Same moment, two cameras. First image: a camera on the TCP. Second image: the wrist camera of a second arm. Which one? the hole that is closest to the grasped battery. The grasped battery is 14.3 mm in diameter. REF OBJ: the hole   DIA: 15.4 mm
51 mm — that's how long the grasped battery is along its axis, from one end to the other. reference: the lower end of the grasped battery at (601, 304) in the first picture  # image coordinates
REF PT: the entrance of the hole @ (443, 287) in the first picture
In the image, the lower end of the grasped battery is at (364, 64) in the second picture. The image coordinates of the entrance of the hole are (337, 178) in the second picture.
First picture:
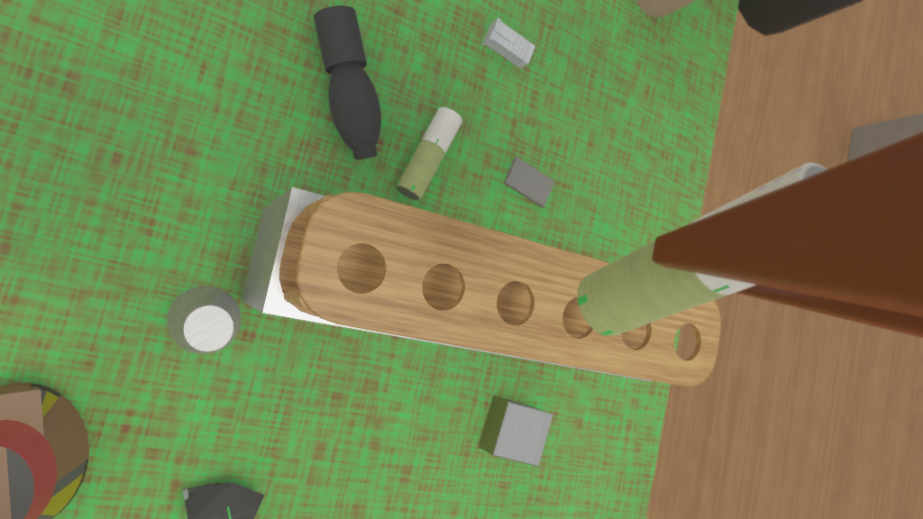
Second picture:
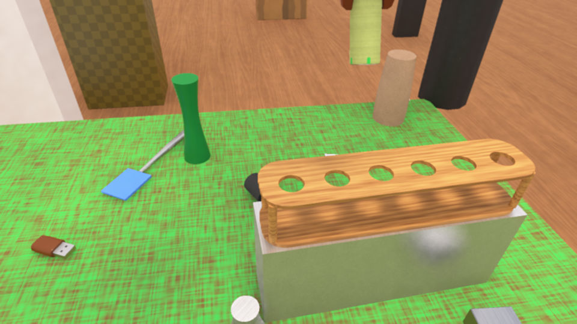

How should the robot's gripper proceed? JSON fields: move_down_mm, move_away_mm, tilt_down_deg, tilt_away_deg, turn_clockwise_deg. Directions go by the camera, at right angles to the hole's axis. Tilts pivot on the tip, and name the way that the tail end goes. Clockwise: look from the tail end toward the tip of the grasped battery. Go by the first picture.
{"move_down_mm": -1.5, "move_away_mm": -5.4, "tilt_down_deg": 21, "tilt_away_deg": -3, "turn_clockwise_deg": 0}
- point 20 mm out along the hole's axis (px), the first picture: (471, 288)
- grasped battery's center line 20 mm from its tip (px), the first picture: (674, 273)
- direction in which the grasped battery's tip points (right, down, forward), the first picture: [-0.49, 0.36, 0.80]
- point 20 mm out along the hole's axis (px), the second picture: (341, 151)
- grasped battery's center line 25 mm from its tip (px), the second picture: (365, 7)
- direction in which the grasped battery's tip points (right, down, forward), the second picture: [0.04, 0.95, 0.30]
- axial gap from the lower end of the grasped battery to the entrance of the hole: 71.7 mm
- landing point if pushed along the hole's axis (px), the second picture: (346, 177)
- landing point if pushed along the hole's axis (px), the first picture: (458, 292)
